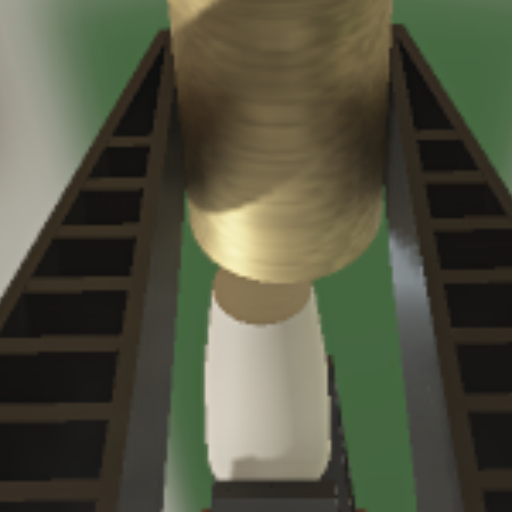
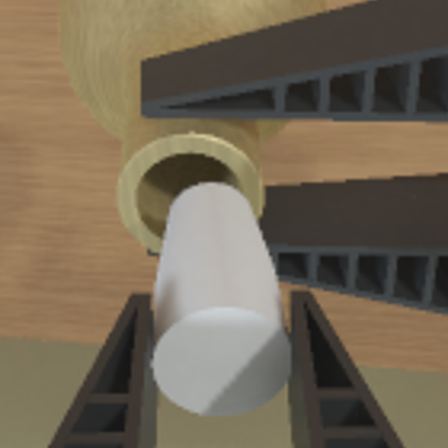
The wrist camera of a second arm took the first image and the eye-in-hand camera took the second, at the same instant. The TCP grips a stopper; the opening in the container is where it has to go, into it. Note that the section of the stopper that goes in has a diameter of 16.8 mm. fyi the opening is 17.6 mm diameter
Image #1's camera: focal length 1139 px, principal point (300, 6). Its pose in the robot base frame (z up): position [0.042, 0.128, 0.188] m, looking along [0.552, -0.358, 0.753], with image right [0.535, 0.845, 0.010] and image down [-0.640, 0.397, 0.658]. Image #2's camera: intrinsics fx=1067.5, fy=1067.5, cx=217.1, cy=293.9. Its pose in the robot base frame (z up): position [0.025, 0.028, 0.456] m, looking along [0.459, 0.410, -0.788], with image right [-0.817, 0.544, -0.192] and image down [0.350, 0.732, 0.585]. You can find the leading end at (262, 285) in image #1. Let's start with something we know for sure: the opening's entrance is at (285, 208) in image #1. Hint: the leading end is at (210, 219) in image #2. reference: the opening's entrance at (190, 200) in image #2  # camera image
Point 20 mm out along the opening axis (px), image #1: (287, 310)
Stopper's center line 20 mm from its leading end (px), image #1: (266, 384)
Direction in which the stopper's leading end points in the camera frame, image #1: [-0.01, -0.82, -0.57]
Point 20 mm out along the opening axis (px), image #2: (188, 271)
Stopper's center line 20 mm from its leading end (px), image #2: (217, 297)
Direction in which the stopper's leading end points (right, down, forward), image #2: [-0.05, -0.59, 0.81]
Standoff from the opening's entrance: 10.6 mm
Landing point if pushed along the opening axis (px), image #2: (210, 183)
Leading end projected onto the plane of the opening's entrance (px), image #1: (260, 229)
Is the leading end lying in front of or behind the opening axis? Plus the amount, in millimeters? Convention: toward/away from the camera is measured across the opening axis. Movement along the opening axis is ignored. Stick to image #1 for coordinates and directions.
3.2 mm in front
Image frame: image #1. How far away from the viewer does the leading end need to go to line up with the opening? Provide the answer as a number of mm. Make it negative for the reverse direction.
+3.2
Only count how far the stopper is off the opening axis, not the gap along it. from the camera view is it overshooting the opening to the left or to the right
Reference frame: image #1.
to the left
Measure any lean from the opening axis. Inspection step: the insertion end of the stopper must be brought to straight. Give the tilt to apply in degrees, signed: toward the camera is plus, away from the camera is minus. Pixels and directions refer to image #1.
2°
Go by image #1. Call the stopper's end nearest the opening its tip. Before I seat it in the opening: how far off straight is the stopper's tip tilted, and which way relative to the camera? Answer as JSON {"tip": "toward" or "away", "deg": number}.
{"tip": "away", "deg": 2}
